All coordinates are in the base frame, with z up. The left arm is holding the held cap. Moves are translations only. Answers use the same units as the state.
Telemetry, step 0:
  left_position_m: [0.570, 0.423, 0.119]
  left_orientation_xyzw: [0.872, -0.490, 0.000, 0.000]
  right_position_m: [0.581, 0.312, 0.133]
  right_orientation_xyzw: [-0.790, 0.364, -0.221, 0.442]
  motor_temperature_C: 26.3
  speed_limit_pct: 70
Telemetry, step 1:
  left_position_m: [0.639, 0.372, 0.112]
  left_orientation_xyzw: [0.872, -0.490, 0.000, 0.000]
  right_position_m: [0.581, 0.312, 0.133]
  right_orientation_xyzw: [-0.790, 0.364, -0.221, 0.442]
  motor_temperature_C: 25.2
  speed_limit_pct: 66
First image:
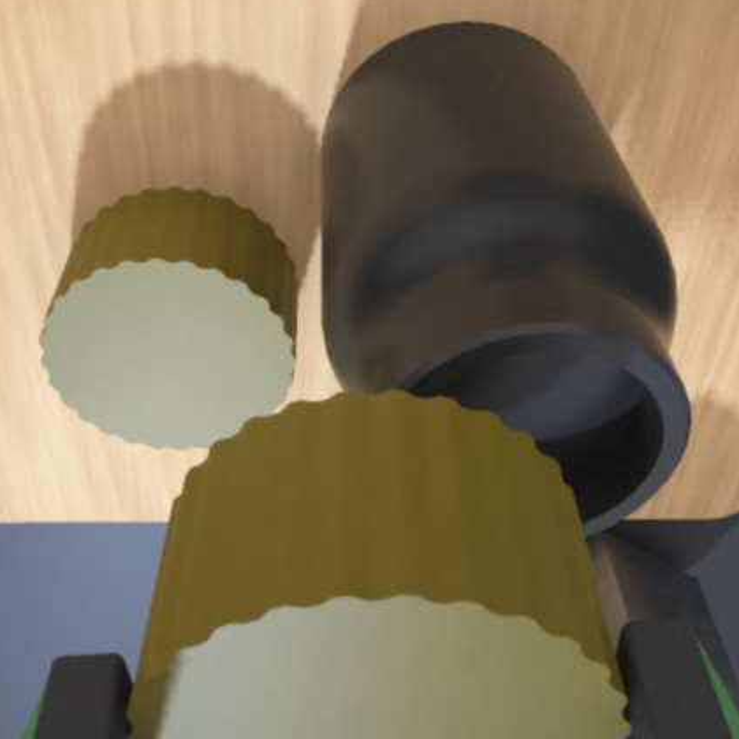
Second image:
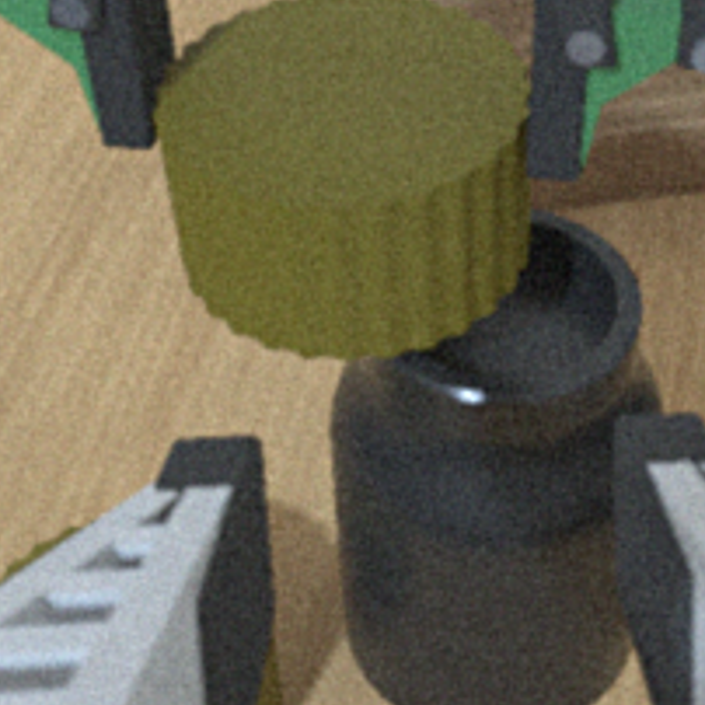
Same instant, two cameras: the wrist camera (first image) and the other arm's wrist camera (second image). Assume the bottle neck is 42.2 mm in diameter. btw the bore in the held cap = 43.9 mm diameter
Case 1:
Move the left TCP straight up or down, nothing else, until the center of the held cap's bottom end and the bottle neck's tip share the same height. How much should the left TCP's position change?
[0.000, 0.000, -0.011]

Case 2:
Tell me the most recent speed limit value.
66%

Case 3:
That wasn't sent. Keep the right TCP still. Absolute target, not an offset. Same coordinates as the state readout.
[0.581, 0.312, 0.133]
